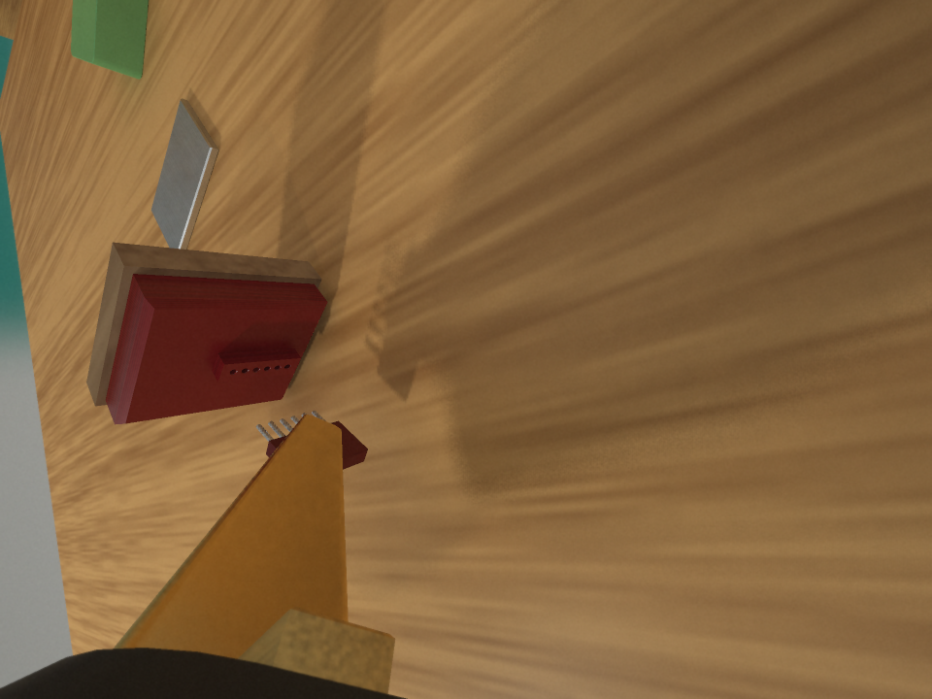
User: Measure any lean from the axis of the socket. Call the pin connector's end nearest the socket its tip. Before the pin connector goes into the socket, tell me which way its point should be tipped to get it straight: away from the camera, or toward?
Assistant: Toward

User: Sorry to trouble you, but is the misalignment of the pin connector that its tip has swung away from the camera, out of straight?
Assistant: Yes

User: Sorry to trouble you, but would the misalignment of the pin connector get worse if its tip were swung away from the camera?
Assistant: Yes

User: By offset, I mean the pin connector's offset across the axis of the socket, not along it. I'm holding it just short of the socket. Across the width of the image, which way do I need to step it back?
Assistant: To the right.

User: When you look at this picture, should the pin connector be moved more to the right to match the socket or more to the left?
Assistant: right

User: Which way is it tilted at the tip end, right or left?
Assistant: left

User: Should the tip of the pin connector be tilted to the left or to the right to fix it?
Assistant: The tip should be tilted to the right.

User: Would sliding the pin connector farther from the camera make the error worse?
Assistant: No

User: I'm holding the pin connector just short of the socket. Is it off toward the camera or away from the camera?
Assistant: It's off toward the camera.
